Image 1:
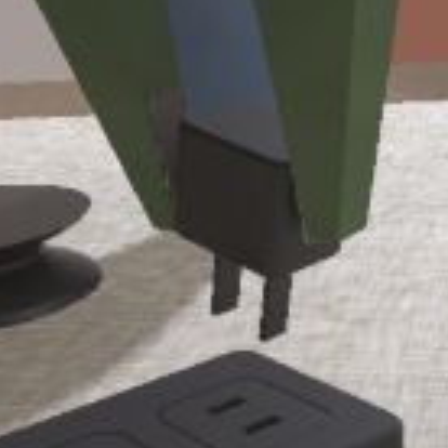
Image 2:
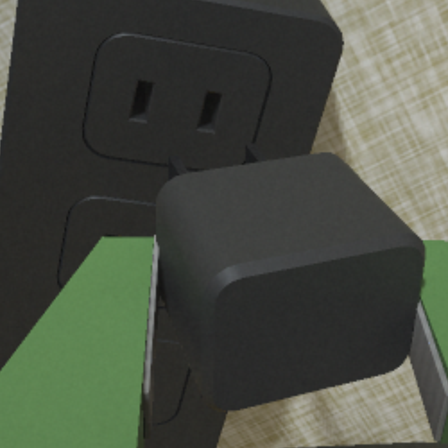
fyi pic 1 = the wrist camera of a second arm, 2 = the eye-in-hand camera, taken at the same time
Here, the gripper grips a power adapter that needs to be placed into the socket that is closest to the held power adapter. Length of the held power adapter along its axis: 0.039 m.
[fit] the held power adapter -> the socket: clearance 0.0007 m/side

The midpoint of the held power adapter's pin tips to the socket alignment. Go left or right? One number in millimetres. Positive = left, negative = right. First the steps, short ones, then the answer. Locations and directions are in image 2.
Tip at (211, 166), socket at (176, 106)
Gap along the axis ≈ 20.5 mm
Pushed straight in, it lands at (200, 107)
Its miss has a component of 23.5 px right
Scale that way ≈ 5.49 px/mm
Offset = 23.5 / 5.49 = 4.3 mm
=> 4.3

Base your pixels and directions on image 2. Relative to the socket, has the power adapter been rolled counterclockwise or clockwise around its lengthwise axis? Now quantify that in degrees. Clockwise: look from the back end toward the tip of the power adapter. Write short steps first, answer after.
Across its tip, its midline runs from (168, 172) to (253, 159)
Matched to the socket, that would run from (168, 164) to (251, 167)
So it's rolled about 12° counterclockwise
=> counterclockwise, 12°

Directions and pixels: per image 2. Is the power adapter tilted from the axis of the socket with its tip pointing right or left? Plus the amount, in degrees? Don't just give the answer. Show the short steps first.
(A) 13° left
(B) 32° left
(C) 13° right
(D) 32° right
Tip at (211, 166)
30 mm back along its center line: (286, 280)
If it were straight, that would be at (234, 294)
The difference has a component of 53.5 px right
At about 8.03 px/mm, that's 53.5 / 8.03 = 6.7 mm
Its back end leans asin(6.7 / 30) = 13° that way, so its tip points left
=> A

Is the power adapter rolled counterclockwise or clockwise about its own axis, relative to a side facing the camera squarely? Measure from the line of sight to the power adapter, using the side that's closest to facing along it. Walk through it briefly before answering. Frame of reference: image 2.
Across its tip, its midline runs from (168, 172) to (253, 159)
Square to the camera, that would run from (173, 191) to (248, 141)
So it's rolled about 29° clockwise
=> clockwise

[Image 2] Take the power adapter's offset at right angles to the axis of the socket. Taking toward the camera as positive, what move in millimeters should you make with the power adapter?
0.8 mm
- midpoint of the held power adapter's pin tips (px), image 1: (248, 324)
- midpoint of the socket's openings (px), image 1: (243, 415)
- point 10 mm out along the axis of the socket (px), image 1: (238, 369)
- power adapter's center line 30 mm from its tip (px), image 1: (261, 179)
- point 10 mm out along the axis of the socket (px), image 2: (179, 133)
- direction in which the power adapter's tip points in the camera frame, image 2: [-0.30, -0.39, 0.87]
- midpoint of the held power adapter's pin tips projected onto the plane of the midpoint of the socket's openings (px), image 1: (258, 420)
